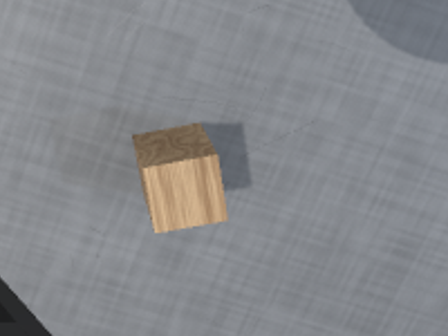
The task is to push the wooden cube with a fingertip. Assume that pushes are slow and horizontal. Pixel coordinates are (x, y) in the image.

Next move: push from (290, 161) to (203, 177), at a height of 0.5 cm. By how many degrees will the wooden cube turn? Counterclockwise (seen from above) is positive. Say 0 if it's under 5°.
-15

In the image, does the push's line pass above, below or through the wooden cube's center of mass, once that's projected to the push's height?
Below it

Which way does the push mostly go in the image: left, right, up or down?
left
